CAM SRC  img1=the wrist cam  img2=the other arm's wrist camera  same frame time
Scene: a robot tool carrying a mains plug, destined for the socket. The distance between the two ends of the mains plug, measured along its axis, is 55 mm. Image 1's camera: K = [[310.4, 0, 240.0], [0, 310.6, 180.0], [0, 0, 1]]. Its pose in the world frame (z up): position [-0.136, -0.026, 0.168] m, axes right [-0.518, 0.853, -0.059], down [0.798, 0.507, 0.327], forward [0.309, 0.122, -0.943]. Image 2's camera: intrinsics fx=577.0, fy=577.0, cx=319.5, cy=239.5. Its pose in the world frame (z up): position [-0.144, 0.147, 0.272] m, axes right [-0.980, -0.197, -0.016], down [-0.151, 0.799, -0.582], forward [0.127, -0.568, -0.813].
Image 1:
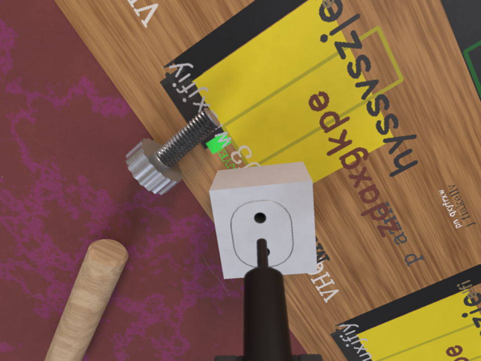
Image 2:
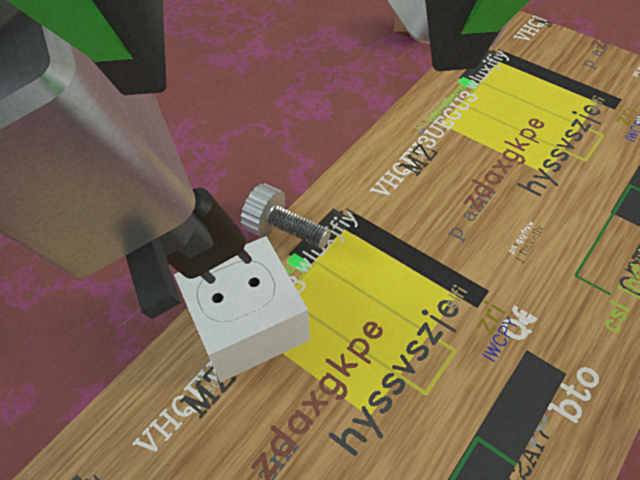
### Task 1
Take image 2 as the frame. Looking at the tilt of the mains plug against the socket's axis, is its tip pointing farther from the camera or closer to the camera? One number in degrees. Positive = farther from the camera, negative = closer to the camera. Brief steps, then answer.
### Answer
Tip at [230, 270]
20 mm back along its center line: [211, 251]
If it were straight, that would be at [223, 245]
The difference has a component of 2.0 px closer to the camera
At about 1.88 px/mm, that's 2.0 / 1.88 = 1.1 mm
Its back end leans asin(1.1 / 20) = 3° that way, so its tip points farther from the camera
Final answer: 3
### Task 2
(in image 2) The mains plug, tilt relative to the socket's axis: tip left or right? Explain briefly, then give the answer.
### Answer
Tip at [230, 270]
20 mm back along its center line: [211, 251]
If it were straight, that would be at [223, 245]
The difference has a component of 13.6 px left
At about 2.37 px/mm, that's 13.6 / 2.37 = 5.7 mm
Its back end leans asin(5.7 / 20) = 17° that way, so its tip points right
Final answer: right
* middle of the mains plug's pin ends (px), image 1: [262, 256]
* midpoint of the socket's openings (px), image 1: [262, 235]
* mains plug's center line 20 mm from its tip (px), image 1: [264, 296]
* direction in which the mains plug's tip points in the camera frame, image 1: [0.02, -0.59, 0.81]
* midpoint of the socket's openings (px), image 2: [236, 290]
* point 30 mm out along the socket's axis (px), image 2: [226, 255]
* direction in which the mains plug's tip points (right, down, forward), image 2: [0.27, 0.44, 0.85]
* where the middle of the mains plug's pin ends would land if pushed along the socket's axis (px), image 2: [235, 290]
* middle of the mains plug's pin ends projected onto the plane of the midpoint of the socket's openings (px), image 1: [261, 236]
